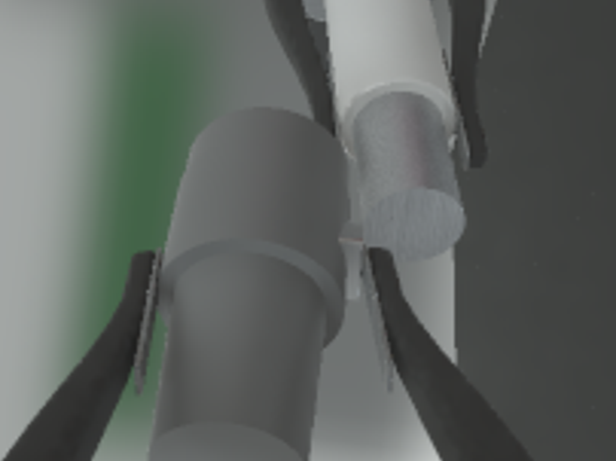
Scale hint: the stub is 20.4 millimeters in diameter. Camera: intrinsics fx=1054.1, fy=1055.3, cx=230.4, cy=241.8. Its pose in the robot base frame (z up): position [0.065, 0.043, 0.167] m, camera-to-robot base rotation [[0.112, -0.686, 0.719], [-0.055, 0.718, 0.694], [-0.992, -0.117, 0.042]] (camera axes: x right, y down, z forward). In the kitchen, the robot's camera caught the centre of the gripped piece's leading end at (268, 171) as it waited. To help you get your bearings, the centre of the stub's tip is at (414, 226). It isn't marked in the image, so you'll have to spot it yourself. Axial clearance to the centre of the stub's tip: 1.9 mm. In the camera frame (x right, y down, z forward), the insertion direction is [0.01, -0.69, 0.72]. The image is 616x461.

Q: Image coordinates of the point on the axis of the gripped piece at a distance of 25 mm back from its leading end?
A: (255, 264)
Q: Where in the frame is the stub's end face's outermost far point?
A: (415, 261)
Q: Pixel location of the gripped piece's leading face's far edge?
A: (277, 229)
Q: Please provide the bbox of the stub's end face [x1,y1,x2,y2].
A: [363, 188, 464, 261]
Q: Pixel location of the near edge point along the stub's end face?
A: (412, 188)
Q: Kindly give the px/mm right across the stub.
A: 5.0
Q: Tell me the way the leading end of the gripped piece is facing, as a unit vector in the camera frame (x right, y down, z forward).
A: [0.12, -0.70, 0.71]
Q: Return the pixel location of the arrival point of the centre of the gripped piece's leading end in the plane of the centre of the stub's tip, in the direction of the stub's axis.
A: (268, 164)
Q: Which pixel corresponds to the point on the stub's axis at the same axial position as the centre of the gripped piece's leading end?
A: (415, 232)
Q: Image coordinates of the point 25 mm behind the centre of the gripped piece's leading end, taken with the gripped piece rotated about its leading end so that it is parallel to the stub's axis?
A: (270, 264)
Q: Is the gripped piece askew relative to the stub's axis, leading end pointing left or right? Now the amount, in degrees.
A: 6° right
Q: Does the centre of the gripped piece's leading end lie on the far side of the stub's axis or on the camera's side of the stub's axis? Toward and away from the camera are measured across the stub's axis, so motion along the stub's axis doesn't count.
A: camera's side
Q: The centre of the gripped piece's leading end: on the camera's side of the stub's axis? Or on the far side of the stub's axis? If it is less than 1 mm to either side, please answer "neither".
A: camera's side
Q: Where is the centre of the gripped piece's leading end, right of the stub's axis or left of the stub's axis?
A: left
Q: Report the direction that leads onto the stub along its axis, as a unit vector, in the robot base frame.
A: [0.99, 0.00, 0.10]
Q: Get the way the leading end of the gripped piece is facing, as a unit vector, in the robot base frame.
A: [1.00, -0.02, 0.00]
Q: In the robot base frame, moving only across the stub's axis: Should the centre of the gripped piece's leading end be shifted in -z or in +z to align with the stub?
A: -z
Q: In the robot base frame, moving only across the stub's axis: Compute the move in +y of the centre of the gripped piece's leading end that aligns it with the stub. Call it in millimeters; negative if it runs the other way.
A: 14.2
